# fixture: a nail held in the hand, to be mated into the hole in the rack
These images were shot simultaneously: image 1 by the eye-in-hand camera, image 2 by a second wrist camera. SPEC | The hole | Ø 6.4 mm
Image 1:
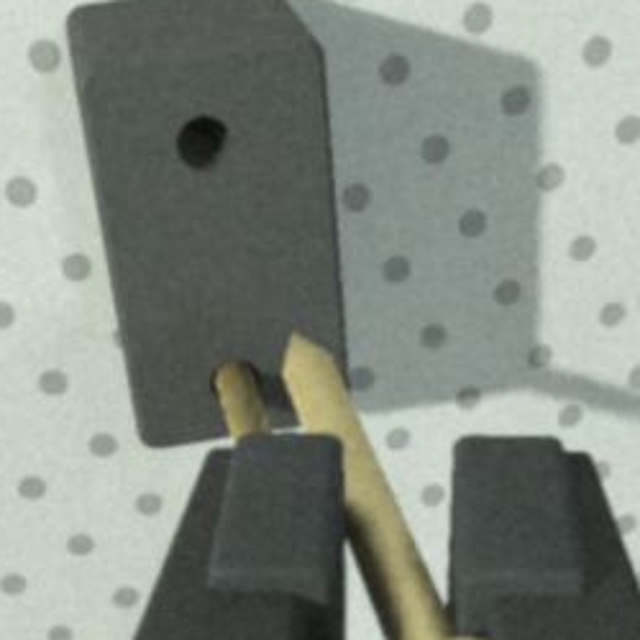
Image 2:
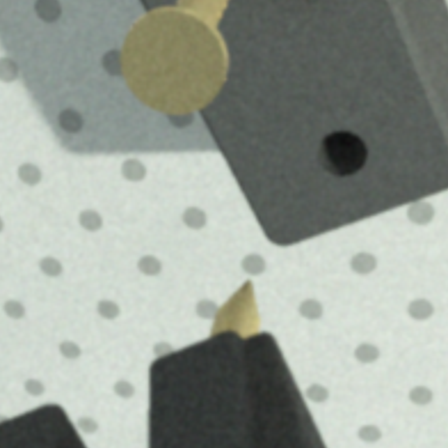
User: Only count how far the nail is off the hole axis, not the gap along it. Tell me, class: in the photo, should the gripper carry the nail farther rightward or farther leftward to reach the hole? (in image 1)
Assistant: It should carry it farther leftward.
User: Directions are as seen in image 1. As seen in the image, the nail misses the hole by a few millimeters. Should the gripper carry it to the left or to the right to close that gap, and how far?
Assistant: To the left, 1.1 mm
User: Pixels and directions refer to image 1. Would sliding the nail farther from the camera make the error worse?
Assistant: Yes
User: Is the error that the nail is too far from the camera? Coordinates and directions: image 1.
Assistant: Yes
